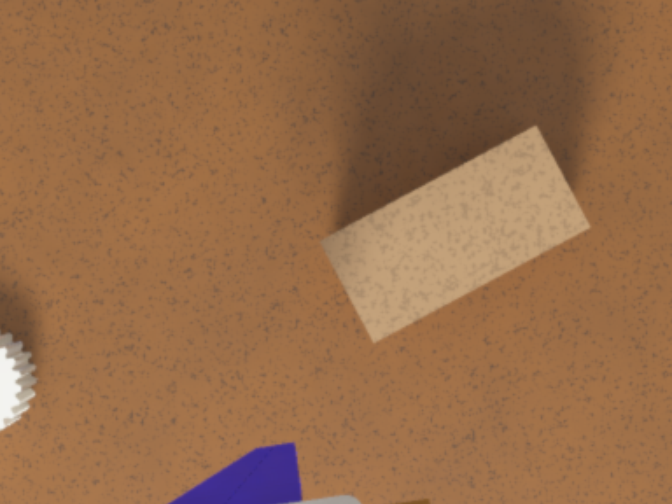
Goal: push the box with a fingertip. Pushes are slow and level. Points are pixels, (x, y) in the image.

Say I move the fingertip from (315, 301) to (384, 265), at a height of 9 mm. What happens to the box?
It slides along with almost no turn.
